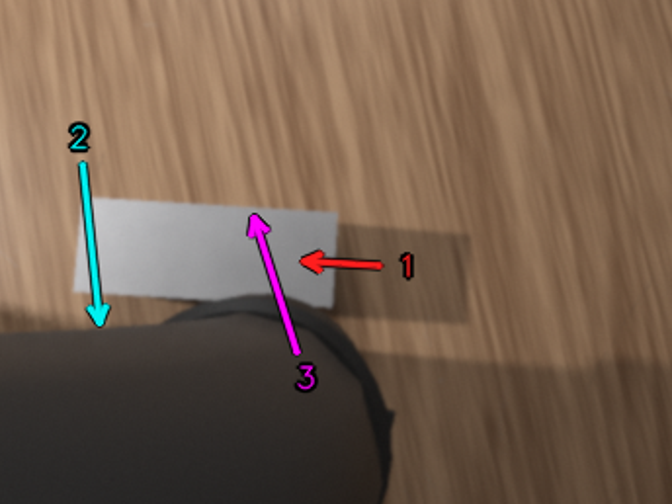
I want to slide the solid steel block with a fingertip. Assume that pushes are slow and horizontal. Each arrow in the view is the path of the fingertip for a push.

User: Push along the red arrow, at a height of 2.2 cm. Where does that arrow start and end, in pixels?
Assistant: From (379, 265) to (304, 261)

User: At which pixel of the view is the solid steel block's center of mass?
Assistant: (215, 254)

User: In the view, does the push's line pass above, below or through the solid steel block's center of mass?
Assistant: Through it

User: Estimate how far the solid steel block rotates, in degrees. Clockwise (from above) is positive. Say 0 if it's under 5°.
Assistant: 0
